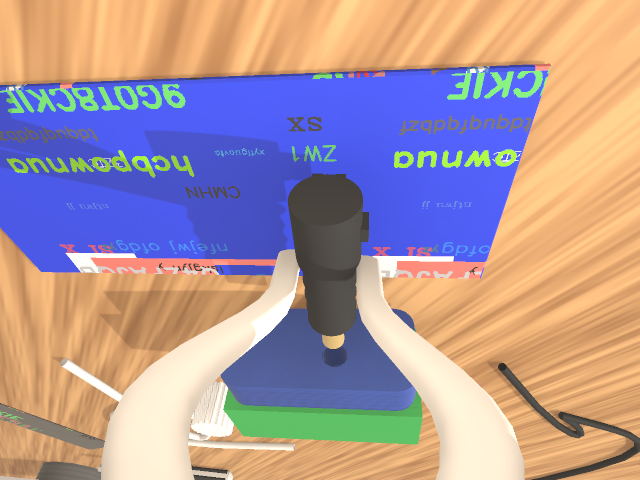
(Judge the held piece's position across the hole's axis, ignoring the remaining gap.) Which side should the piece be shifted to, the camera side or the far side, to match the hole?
The camera side, 1.5 mm.
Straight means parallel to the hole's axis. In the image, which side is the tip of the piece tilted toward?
Left
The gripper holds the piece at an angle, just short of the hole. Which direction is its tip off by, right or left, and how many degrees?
Left, 4 degrees
